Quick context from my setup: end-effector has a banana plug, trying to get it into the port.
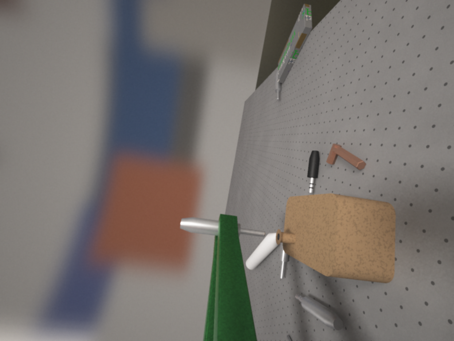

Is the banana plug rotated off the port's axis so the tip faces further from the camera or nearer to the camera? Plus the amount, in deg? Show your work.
If it were straight, the banana plug would be seen about 73° from end-on
It's seen about 73° from end-on
Its tail end leans 73 - 73 = 0°
So: 0°
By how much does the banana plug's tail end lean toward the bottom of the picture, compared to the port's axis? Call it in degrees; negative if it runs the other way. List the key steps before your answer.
Tip at (264,234)
50 mm back along its center line: (191,224)
If it were straight, that would be at (191,224)
The difference has a component of 0.4 px toward the bottom of the picture
At about 1.56 px/mm, that's 0.4 / 1.56 = 0.3 mm
Its tail end leans asin(0.3 / 50) = 0° that way
So: 0
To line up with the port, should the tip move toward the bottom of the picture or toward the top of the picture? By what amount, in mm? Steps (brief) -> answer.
Tip at (264,234), port at (278,236)
Gap along the axis ≈ 9.8 mm
Pushed straight in, it lands at (278,236)
Its miss has a component of 0.8 px toward the top of the picture
Scale that way ≈ 1.5 px/mm
Offset = 0.8 / 1.5 = 0.5 mm
So: down, 0.5 mm
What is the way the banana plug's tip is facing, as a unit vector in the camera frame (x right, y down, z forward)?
[0.98, 0.15, 0.10]
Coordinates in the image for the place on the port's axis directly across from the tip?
(264,234)
